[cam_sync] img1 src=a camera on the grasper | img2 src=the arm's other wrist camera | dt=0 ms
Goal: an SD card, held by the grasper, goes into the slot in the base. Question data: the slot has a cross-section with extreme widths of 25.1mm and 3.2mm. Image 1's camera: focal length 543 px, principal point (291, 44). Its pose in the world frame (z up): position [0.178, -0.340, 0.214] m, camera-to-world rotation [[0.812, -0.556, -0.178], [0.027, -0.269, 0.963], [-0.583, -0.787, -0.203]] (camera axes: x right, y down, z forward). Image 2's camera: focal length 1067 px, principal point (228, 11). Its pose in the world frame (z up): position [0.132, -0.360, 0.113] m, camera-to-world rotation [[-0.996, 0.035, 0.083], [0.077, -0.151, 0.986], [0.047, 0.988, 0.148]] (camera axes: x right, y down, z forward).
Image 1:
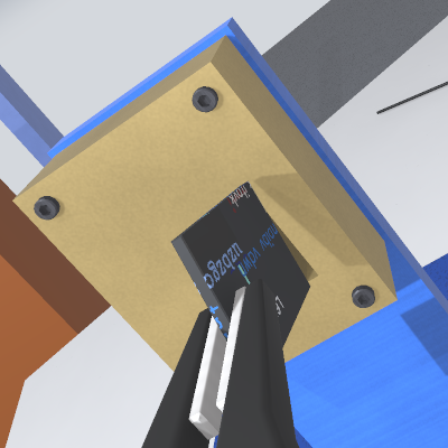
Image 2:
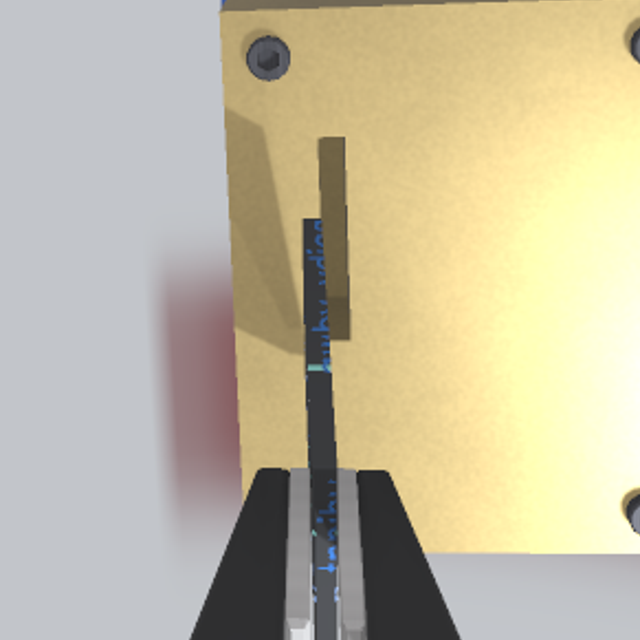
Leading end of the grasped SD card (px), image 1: (275, 234)
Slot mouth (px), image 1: (279, 238)
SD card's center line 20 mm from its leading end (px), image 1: (243, 277)
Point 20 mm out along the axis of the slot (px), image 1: (274, 306)
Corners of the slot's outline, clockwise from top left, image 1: (238, 199), (250, 192), (318, 275), (307, 282)
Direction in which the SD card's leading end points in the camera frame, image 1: [0.23, -0.01, 0.97]
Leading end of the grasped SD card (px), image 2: (312, 301)
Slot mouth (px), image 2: (334, 240)
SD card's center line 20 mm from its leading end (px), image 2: (319, 448)
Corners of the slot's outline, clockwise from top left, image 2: (317, 137), (344, 136), (351, 340), (324, 340)
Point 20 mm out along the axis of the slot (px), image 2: (338, 313)
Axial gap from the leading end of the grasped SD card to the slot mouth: 0.7 cm
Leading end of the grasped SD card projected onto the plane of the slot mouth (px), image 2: (312, 278)
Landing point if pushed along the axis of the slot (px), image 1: (276, 216)
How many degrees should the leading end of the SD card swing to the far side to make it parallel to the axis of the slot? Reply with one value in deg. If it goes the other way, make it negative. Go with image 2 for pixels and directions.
19
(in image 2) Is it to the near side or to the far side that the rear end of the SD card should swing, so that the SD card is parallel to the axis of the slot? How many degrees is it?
19 degrees to the near side
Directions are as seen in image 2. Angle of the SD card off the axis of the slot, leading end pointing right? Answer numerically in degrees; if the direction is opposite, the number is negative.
-1
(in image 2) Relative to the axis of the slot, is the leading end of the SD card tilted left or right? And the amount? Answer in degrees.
1 degree left
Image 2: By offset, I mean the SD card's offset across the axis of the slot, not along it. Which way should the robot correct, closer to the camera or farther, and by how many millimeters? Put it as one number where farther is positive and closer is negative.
-5 mm
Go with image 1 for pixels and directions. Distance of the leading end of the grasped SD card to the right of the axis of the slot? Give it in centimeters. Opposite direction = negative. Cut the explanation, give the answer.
-0.1
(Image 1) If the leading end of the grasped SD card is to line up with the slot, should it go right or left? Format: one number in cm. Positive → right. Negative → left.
0.1
